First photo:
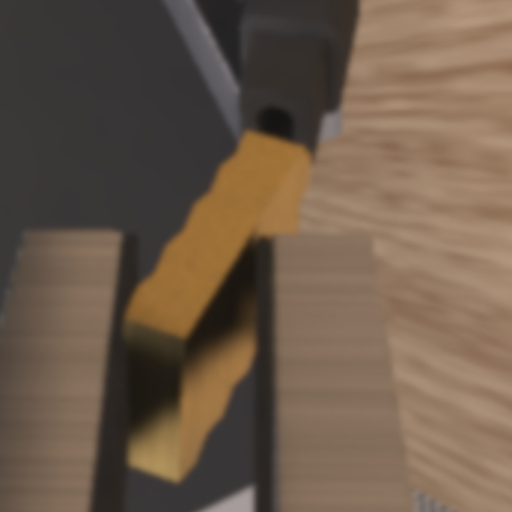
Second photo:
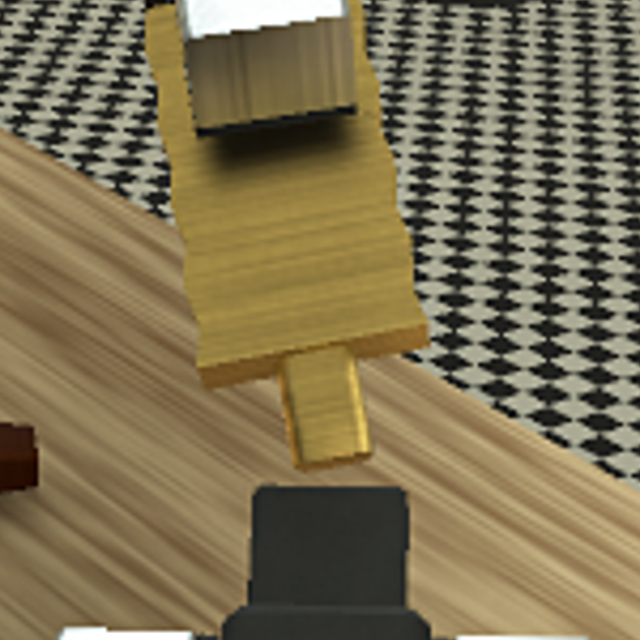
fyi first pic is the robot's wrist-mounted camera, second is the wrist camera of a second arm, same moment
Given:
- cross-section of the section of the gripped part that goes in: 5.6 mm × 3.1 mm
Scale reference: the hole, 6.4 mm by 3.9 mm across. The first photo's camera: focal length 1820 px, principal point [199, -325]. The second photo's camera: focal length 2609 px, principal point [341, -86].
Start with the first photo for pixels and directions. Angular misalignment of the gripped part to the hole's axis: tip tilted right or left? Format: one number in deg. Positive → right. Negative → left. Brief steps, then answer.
Tip at [297, 167]
30 mm back along its center line: [175, 362]
If it were straight, that would be at [237, 429]
The difference has a component of 75.8 px left
At about 11.87 px/mm, that's 75.8 / 11.87 = 6.4 mm
Its back end leans asin(6.4 / 30) = 12° that way, so its tip points right
Final answer: +12
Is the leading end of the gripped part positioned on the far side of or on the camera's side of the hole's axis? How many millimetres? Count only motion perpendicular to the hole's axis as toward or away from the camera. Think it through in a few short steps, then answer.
The first photo: tip at [297, 167], hole at [275, 130]
The second photo: tip at [334, 462], hole at [332, 507]
Let g be the gap along the axis, d the offset away from the first photo's camera, and s the offset to the right in the first photo
s ≈ 2.9 mm
In the first photo it looks 2.9 mm out along the axis: 0.73 g + 0.69 d - 0.01 s = 2.9
In the second photo it looks 0.1 mm across the axis (right is positive): 0.97 d + 0.23 s = 0.1
Solving: g = 4.6 mm, d = -0.6 mm
Final answer: Camera's side, 0.6 mm
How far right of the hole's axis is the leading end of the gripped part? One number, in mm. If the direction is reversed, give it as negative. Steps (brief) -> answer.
Tip at [297, 167], hole at [275, 130]
Gap along the axis ≈ 4.6 mm
Pushed straight in, it lands at [304, 133]
Its miss has a component of 29.3 px right
Scale that way ≈ 9.97 px/mm
Offset = 29.3 / 9.97 = 2.9 mm
Final answer: +2.9
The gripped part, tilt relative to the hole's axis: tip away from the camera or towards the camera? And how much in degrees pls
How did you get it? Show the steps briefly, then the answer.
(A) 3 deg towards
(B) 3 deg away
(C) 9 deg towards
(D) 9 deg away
If it were straight, the gripped part would be seen about 48° from end-on
It's seen about 39° from end-on
Its back end leans 48 - 39 = 9° towards the camera, so its tip points away from the camera
Final answer: D
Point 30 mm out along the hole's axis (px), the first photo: [214, 379]
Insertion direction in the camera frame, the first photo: [0.21, -0.52, 0.83]
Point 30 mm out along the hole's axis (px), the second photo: [343, 122]
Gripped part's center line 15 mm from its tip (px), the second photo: [296, 256]
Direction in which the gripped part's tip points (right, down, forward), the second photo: [0.18, 0.88, -0.44]
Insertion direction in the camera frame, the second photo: [-0.03, 0.80, -0.59]
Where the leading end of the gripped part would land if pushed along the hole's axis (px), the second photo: [332, 525]
